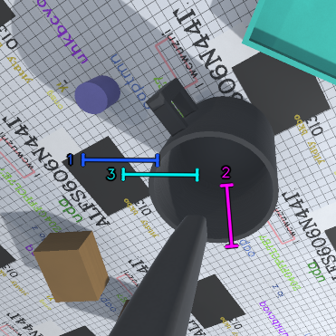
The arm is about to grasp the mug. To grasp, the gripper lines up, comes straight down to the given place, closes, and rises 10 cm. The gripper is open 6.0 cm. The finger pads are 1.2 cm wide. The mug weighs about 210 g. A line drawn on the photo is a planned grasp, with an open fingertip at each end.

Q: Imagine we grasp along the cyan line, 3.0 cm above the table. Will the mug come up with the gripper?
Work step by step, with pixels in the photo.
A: Open fingertips: (123, 174) and (197, 174)
Way in: clear.
The fingers overlap it by 4.5 cm from their tips.
Width at the pads: 0.4 cm
Once gripped, the pads press on it head-on.
Weight: about 210 g
Center of mass: (217, 154), 4.0 cm horizontally from the middle of where it's gripped
The pads can hold that.
Answer: Yes.
